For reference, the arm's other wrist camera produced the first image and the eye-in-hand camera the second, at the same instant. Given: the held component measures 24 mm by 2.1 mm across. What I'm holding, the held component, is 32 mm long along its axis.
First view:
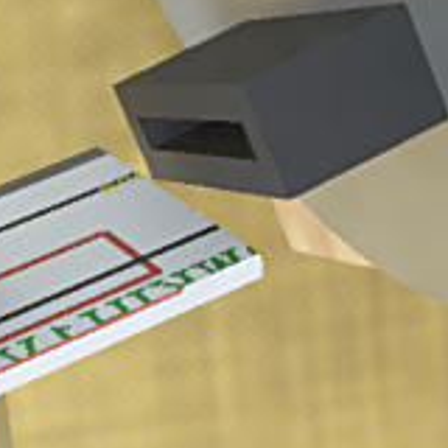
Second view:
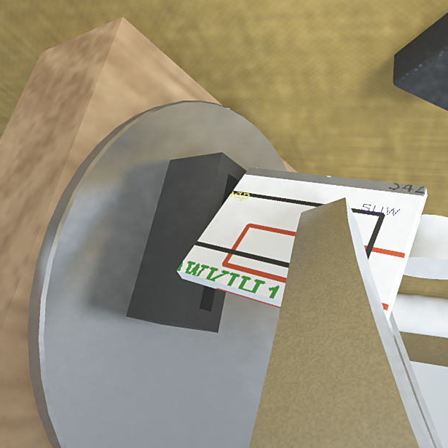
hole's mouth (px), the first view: (191, 136)
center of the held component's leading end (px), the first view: (176, 206)
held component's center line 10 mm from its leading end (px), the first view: (72, 250)
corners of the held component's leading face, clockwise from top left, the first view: (99, 145), (261, 252), (263, 275), (102, 166)
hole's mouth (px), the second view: (220, 239)
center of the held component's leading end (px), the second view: (218, 217)
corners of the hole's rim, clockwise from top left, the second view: (228, 173), (237, 180), (211, 311), (199, 308)
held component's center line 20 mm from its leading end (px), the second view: (324, 238)
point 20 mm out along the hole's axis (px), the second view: (319, 238)
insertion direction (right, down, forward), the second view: [-0.84, 0.10, 0.54]
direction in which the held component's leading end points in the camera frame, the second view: [-0.85, -0.09, 0.53]
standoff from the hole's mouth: 2.8 mm
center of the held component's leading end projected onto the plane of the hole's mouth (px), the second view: (205, 218)
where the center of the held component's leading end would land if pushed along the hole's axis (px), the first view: (205, 191)
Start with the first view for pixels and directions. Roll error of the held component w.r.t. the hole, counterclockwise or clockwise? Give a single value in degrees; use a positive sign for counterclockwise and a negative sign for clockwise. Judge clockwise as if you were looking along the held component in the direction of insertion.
-23
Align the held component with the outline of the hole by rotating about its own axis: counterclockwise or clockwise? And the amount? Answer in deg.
23° counterclockwise
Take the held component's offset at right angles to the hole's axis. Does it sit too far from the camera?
Yes.
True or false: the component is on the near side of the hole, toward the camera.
False
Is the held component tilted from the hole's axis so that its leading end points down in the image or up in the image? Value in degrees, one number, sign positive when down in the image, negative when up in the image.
+4
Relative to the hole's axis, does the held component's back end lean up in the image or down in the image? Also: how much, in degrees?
4° up
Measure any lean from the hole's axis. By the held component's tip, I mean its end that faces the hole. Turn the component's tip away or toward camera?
toward
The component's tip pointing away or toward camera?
away
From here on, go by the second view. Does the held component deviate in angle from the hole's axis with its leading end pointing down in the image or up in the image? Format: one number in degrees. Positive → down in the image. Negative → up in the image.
-11
